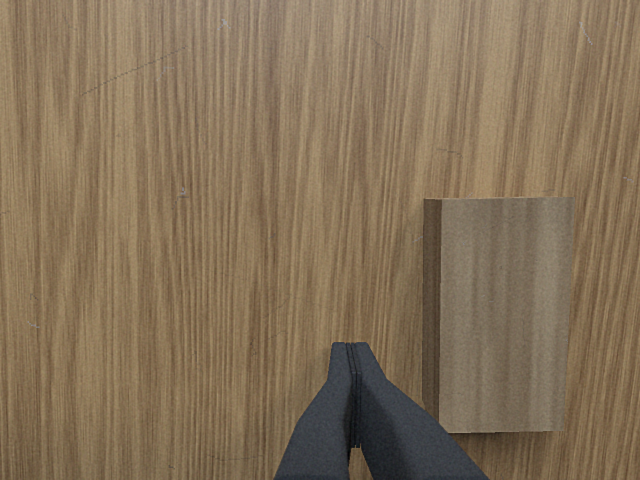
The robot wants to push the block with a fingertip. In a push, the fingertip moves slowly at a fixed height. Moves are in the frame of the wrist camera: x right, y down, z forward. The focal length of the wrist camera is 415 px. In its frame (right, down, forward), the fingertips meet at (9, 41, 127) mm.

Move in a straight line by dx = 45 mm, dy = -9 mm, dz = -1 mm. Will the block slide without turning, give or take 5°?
No.

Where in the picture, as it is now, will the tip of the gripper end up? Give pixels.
(498, 345)

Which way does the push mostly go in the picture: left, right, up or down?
right

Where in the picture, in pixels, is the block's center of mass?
(490, 309)

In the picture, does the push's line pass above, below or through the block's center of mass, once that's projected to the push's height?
Below it
